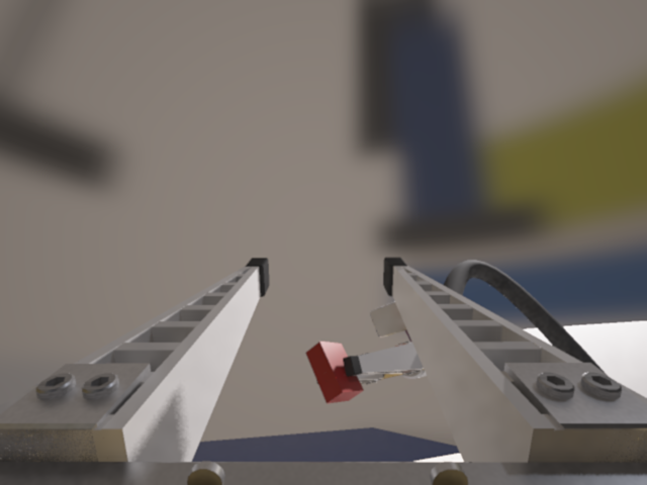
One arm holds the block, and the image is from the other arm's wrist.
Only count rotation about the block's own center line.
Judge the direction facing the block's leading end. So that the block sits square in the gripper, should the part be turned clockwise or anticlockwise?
clockwise
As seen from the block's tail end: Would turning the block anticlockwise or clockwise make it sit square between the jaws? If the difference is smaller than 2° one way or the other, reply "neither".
anticlockwise
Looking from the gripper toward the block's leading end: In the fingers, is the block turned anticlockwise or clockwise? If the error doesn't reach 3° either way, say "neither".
clockwise
